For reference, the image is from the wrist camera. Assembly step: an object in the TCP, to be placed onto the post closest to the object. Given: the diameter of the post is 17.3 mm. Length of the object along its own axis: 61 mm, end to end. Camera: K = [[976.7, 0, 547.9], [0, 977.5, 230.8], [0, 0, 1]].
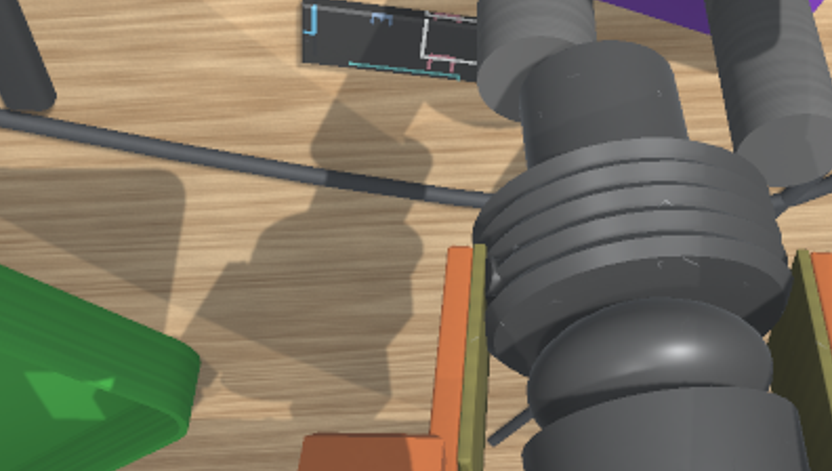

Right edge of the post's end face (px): x=600, y=77
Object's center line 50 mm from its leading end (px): x=658, y=436
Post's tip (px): x=538, y=82
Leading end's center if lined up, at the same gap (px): x=539, y=91
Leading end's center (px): x=596, y=92
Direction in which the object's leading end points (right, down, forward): [-0.12, -0.85, 0.51]
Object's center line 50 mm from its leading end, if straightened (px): x=626, y=423
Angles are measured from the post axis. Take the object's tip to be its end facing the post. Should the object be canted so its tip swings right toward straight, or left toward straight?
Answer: Right
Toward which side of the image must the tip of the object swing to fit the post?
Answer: Right
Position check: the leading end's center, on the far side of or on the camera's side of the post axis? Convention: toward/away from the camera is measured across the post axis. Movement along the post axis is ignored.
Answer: Far side
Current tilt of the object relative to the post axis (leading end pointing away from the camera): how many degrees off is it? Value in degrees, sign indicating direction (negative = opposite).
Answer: -5
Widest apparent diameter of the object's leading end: 157 px
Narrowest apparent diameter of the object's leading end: 98 px
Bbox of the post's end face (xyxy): [477, 36, 600, 124]
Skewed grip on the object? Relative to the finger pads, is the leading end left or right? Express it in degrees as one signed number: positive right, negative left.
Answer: -7
